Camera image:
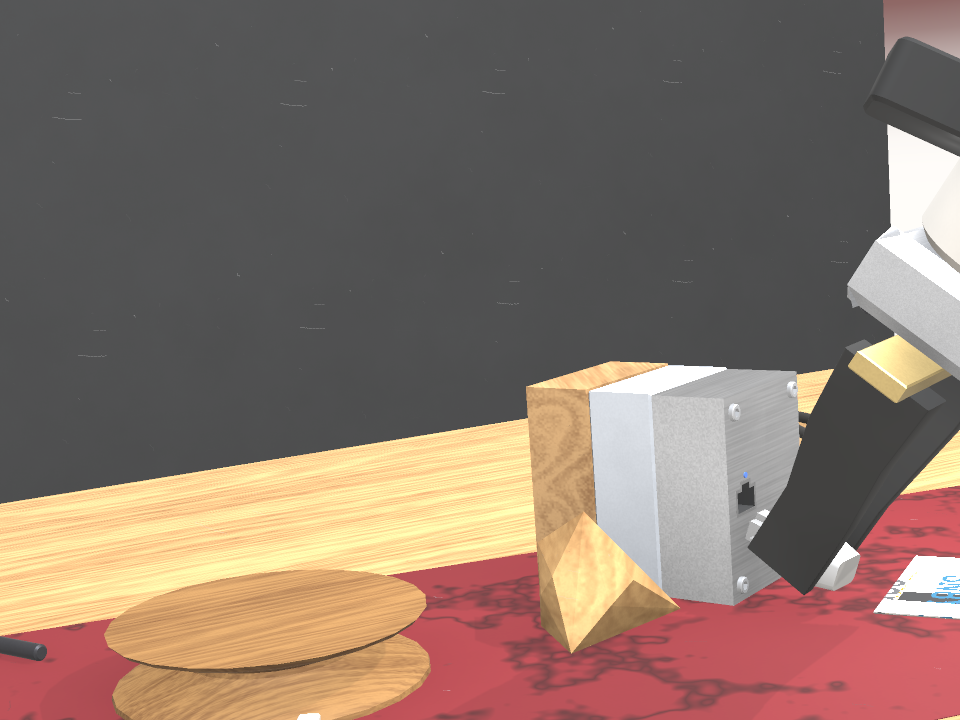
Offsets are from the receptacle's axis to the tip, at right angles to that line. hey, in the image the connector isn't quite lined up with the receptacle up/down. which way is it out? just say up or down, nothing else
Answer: down

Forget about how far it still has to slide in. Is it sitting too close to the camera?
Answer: No

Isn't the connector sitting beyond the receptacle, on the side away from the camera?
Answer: Yes

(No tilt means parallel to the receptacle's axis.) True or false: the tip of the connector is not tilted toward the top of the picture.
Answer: False

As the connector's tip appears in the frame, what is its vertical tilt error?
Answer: Tip tilted up
